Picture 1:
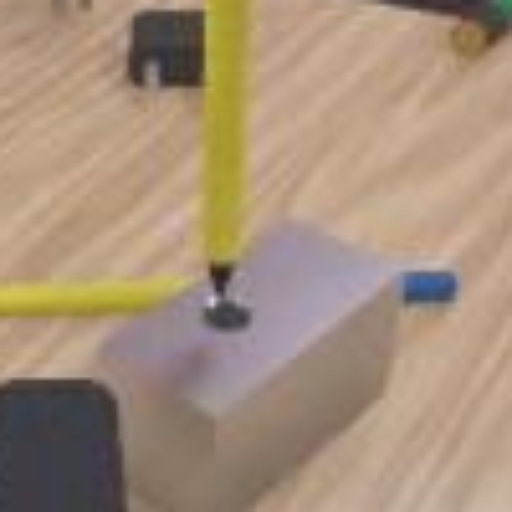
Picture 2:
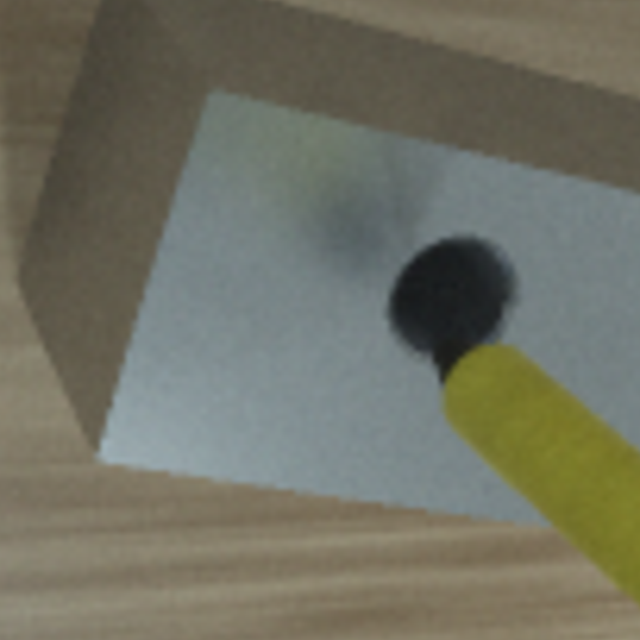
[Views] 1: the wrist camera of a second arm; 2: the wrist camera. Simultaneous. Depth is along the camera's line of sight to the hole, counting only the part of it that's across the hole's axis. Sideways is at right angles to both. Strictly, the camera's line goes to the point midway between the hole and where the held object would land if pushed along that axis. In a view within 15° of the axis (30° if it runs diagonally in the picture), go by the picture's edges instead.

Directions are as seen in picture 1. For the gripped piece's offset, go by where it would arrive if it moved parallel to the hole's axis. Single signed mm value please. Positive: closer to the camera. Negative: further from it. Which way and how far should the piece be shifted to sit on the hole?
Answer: -4.0

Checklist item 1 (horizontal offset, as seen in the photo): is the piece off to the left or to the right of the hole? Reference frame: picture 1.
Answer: Left

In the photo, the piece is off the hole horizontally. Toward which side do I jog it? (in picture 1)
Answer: The right side

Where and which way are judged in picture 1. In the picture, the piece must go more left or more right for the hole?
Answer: More right

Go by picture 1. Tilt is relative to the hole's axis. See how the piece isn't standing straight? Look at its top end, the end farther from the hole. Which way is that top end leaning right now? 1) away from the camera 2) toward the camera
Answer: 1

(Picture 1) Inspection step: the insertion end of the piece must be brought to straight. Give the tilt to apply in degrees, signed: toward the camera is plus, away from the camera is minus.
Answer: -4.5°

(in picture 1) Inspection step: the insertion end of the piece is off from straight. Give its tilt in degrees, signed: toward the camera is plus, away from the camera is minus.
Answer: 4.5°
